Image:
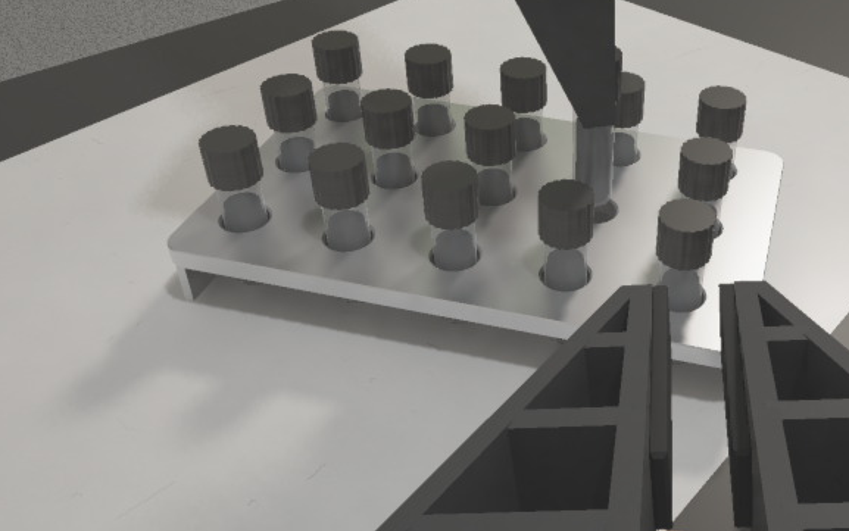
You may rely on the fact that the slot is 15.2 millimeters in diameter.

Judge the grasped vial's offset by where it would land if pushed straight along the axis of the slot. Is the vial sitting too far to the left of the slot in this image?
Yes
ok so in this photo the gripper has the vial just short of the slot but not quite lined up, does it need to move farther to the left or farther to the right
farther to the right
